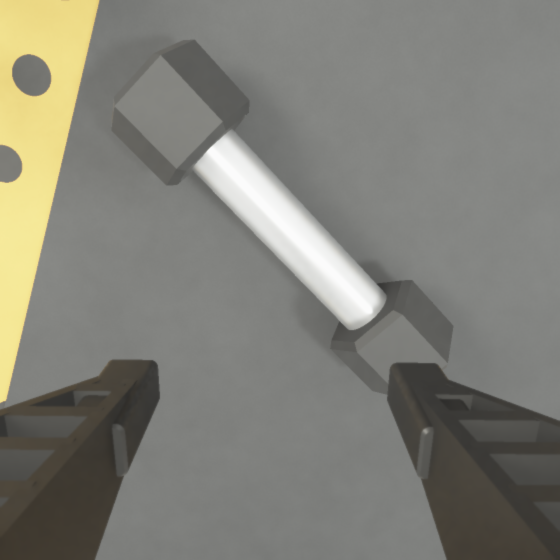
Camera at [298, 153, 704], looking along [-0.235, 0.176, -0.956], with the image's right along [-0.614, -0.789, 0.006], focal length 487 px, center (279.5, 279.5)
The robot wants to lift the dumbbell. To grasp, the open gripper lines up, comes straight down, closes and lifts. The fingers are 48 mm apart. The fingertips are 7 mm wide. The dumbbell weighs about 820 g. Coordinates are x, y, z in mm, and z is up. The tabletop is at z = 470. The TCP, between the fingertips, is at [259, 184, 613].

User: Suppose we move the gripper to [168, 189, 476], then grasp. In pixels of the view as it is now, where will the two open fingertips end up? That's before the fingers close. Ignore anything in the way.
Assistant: [329, 379] and [420, 380]

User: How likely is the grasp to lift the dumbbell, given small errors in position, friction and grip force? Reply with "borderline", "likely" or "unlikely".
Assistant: unlikely

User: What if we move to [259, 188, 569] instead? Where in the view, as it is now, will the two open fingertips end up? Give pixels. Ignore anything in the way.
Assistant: [183, 316] and [344, 318]

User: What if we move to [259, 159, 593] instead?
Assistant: [258, 280] and [458, 283]

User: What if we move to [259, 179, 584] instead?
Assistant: [199, 317] and [380, 319]

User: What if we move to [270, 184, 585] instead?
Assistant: [153, 296] and [339, 299]

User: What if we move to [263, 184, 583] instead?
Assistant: [173, 313] and [353, 315]

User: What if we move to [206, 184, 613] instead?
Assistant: [310, 539] and [513, 541]

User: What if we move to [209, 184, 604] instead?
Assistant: [301, 505] and [492, 507]
